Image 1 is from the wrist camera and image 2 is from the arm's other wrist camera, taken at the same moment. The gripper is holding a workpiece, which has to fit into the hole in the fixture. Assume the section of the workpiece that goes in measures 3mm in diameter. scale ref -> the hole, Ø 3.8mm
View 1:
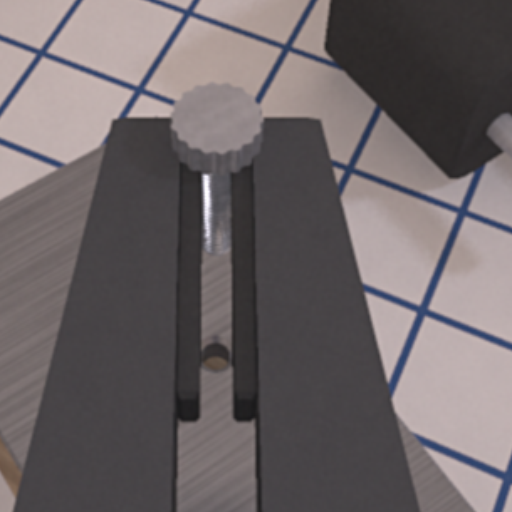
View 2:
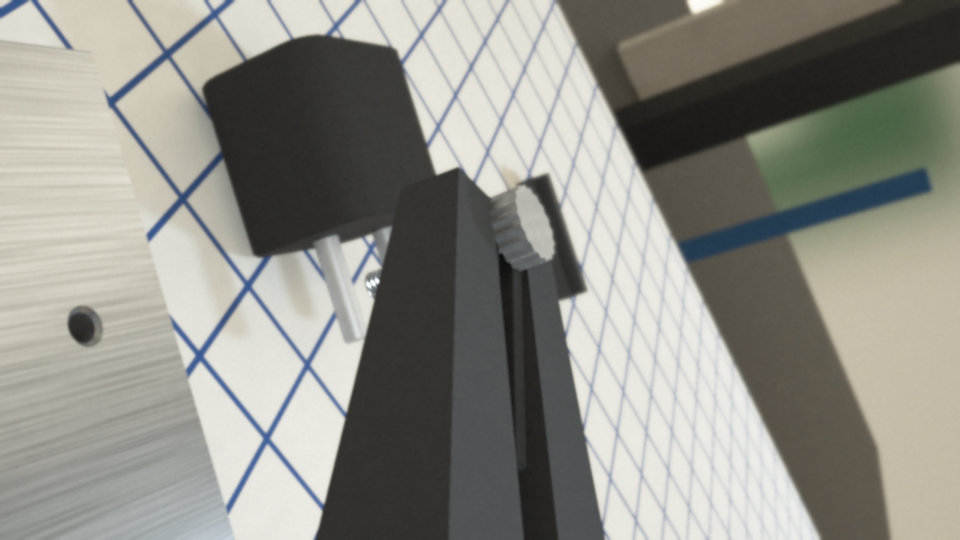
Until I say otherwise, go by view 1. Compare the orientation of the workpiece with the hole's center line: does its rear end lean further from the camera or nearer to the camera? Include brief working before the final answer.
Tip at (216, 242)
10 mm back along its center line: (216, 176)
If it were straight, that would be at (216, 183)
The difference has a component of 6.7 px further from the camera
At about 10.16 px/mm, that's 6.7 / 10.16 = 0.7 mm
Its rear end leans asin(0.7 / 10) = 4° that way, so its tip points nearer to the camera
Final answer: further
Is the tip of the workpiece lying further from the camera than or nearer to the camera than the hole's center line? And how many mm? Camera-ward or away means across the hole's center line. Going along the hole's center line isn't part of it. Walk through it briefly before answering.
View 1: tip at (216, 242), hole at (215, 354)
View 2: tip at (373, 287), hole at (85, 326)
Let g be the gap along the axis, d the offset away from view 1's camera, and s the offset to the right in view 1
s ≈ 0.1 mm
In view 1 it looks 9.9 mm out along the axis: 0.4 g + 0.92 d = 9.9
In view 2 it looks 25.0 mm out along the axis: 0.67 g + 0.49 d + 0.55 s = 25.0
Solving: g = 43.1 mm, d = -8.0 mm
Final answer: 8.0 mm nearer
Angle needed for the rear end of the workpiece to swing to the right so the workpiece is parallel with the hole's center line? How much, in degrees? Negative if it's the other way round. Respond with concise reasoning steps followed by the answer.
Tip at (216, 242)
10 mm back along its center line: (216, 176)
If it were straight, that would be at (216, 183)
The difference has a component of 0.4 px to the right
At about 12.12 px/mm, that's 0.4 / 12.12 = 0.0 mm
Its rear end leans asin(0.0 / 10) = 0° that way
Final answer: 0
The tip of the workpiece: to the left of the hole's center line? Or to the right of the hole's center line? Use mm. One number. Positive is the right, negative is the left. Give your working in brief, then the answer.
Tip at (216, 242), hole at (215, 354)
Gap along the axis ≈ 43.1 mm
Pushed straight in, it lands at (216, 413)
Its miss has a component of 0.7 px to the right
Scale that way ≈ 7.96 px/mm
Offset = 0.7 / 7.96 = 0.1 mm
Final answer: 0.1
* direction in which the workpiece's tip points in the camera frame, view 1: [0.00, 0.59, 0.81]
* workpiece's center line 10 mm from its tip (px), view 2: (461, 251)
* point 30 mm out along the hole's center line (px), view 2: (277, 255)
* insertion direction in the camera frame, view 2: [-0.86, 0.28, 0.44]
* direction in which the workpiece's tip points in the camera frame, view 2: [-0.86, 0.33, 0.40]
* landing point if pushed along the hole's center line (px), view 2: (71, 387)
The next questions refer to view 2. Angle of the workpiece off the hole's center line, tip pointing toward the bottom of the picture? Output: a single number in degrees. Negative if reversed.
3
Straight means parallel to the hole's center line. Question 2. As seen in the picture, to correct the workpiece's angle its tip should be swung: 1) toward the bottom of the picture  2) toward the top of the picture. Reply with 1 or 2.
2
